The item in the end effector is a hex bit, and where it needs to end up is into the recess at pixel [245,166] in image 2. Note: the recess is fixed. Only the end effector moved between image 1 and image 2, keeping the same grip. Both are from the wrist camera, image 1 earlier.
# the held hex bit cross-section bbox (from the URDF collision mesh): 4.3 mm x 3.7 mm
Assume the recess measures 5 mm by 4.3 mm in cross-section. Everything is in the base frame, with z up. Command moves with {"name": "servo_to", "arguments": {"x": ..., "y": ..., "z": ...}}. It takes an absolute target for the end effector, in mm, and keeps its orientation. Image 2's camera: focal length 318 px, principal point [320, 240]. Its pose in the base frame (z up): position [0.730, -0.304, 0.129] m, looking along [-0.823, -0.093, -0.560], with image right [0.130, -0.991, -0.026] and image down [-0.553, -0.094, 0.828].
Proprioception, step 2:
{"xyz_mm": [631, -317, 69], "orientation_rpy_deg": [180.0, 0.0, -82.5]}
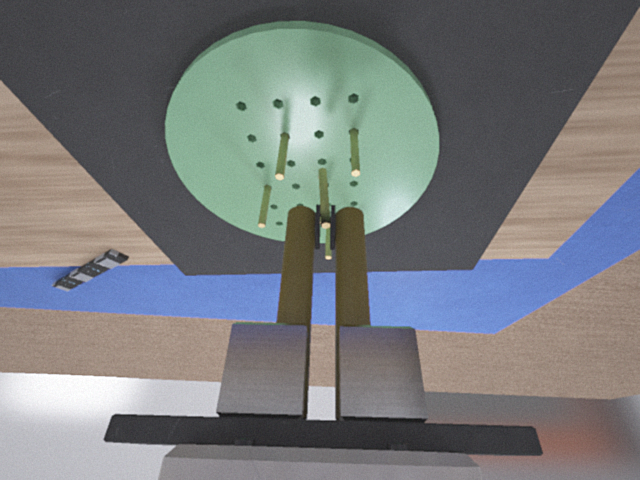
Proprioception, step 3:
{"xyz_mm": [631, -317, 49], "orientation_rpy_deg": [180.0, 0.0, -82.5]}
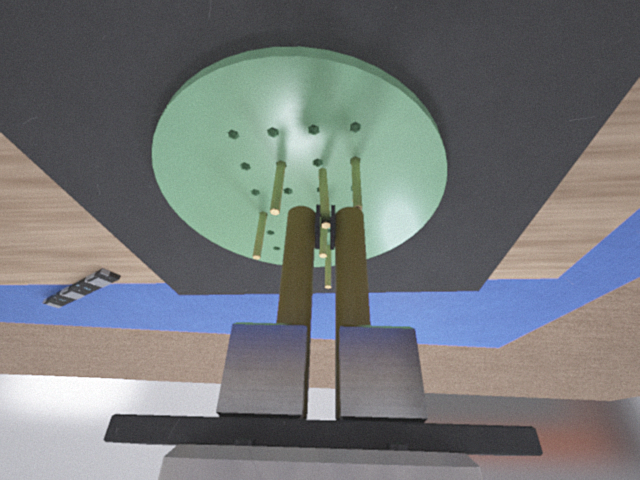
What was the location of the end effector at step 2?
[631, -317, 69]
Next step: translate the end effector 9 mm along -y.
{"name": "servo_to", "arguments": {"x": 631, "y": -326, "z": 49}}
